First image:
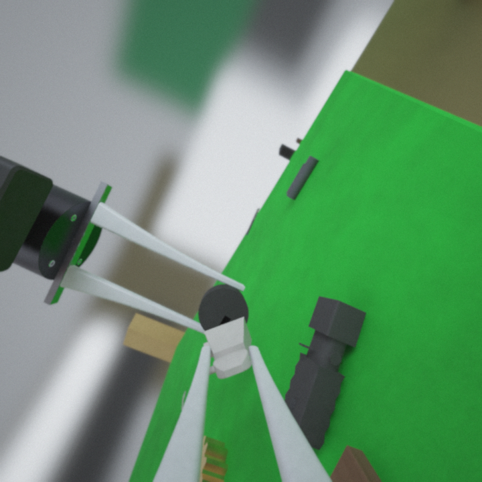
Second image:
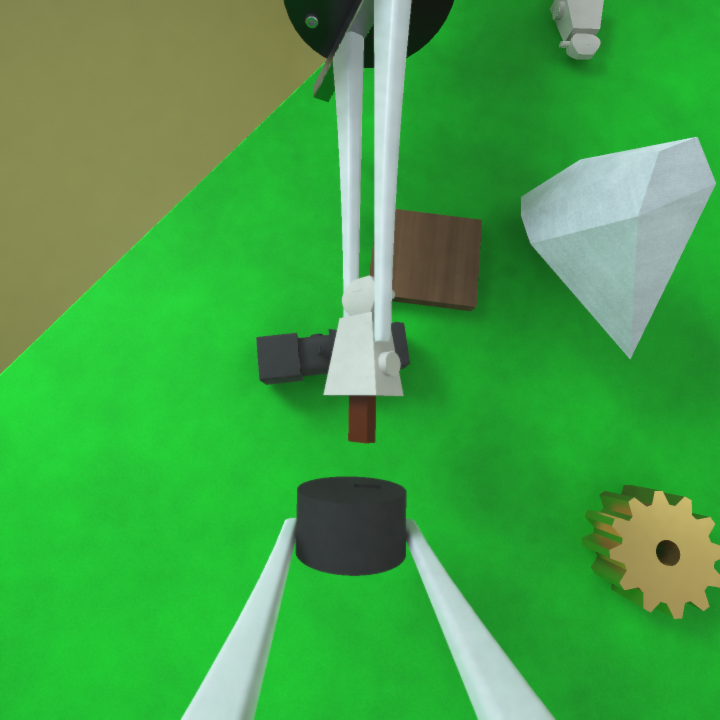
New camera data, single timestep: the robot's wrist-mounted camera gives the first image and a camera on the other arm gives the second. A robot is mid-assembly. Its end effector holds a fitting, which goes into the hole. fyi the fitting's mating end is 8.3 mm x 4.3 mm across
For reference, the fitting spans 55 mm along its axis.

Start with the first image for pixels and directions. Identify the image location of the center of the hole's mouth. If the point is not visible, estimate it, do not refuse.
[224, 322]

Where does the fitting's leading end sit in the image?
[226, 326]

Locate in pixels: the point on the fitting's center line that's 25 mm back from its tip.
[229, 342]

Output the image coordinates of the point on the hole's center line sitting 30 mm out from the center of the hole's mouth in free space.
[225, 338]

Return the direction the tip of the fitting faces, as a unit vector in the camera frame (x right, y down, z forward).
[-0.07, 0.01, 1.00]

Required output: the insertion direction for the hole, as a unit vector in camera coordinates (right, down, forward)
[-0.04, 0.02, 1.00]

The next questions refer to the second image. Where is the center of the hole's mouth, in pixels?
[367, 486]

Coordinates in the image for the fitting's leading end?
[361, 442]

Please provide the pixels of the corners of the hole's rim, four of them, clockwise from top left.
[354, 483], [381, 484], [381, 488], [353, 487]

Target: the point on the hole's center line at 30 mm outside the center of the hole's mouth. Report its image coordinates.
[368, 392]

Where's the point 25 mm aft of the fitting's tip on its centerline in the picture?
[362, 366]

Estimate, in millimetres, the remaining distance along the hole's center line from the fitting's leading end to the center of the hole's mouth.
14 mm

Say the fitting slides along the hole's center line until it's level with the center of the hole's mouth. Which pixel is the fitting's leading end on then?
[361, 485]

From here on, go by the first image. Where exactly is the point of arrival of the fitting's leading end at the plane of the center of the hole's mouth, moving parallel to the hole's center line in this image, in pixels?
[226, 320]

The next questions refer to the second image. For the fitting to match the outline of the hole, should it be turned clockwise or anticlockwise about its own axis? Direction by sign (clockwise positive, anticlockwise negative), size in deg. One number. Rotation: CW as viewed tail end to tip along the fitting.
-40

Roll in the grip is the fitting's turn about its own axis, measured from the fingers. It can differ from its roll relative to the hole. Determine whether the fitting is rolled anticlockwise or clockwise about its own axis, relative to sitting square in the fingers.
anticlockwise

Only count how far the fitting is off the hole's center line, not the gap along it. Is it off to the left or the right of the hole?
left

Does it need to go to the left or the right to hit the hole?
right

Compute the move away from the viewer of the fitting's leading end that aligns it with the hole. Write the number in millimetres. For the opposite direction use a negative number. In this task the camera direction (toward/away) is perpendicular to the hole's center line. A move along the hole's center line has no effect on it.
0

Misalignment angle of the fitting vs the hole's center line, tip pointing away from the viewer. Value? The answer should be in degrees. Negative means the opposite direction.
-2

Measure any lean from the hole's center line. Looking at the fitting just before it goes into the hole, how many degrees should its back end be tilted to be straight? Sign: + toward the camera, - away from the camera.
+2°
